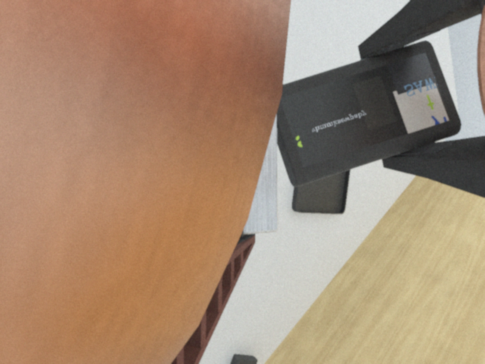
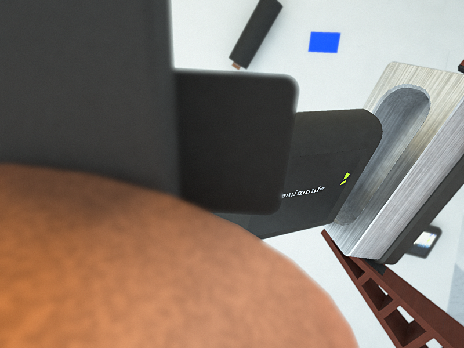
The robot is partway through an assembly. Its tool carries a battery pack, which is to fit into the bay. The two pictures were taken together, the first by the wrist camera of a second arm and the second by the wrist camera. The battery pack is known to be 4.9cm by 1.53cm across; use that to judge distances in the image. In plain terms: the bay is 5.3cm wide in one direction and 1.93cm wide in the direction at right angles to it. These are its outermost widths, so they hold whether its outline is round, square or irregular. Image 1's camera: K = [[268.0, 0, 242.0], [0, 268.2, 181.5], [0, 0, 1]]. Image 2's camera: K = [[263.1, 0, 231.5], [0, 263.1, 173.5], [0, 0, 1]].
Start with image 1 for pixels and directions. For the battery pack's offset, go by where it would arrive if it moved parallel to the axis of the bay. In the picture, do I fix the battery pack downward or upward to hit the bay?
Fix it downward in the picture.
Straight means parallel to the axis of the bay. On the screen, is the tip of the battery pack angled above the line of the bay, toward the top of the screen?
No
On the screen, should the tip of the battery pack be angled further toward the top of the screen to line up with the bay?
Yes
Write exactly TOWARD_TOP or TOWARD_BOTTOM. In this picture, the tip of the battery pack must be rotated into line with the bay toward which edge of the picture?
TOWARD_TOP
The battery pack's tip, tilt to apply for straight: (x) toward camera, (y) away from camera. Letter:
x
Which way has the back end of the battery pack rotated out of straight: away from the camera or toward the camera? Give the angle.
Toward the camera, 8.2°
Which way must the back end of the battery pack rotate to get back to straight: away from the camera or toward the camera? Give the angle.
Away from the camera, 8.2°
